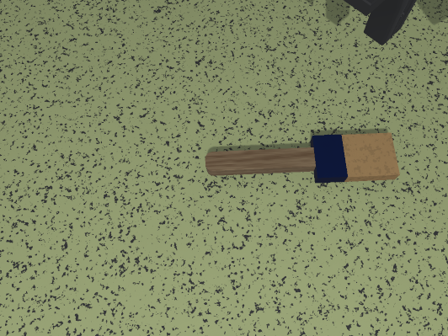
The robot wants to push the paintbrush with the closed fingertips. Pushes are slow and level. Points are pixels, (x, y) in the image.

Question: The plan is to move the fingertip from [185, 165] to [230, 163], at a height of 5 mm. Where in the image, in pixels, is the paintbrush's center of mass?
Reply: [315, 159]

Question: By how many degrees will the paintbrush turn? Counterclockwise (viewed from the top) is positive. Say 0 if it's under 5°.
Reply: 0
